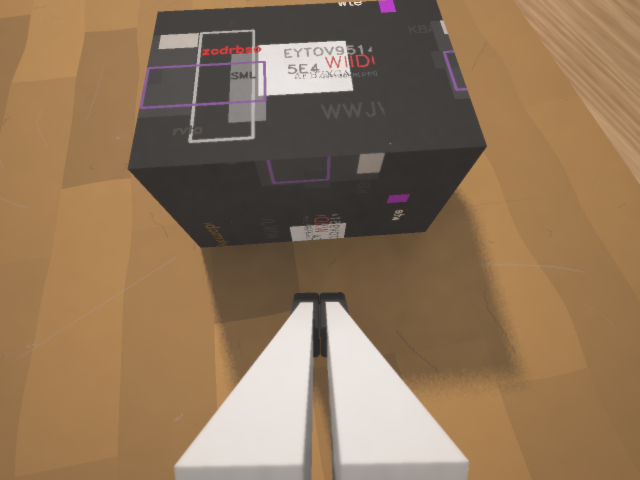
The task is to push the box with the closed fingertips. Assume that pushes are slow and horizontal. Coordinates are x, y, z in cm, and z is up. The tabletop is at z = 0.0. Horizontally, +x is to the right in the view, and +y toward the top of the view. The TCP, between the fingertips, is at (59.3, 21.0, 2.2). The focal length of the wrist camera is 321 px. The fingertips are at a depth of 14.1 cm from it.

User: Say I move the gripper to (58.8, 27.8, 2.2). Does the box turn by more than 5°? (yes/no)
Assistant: no

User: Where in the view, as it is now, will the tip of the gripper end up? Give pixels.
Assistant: (309, 174)

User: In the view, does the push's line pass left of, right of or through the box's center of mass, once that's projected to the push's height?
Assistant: Through it
